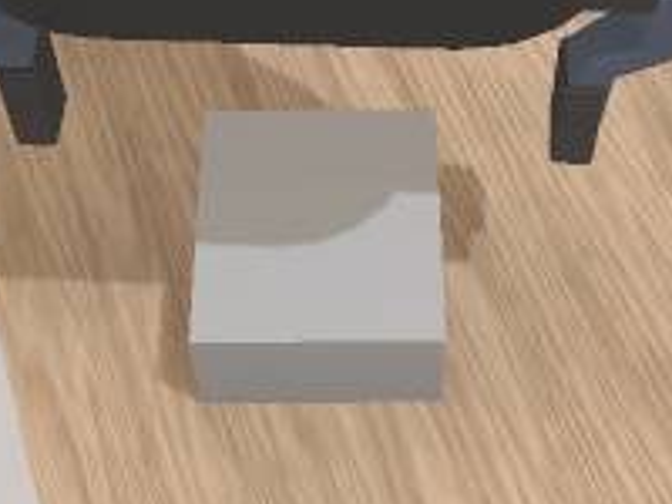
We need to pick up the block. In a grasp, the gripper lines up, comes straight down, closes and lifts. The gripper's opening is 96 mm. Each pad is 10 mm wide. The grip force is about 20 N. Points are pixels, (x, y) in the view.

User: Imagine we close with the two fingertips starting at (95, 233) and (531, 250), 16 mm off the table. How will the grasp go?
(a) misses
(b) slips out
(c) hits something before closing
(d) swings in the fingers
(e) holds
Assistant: e
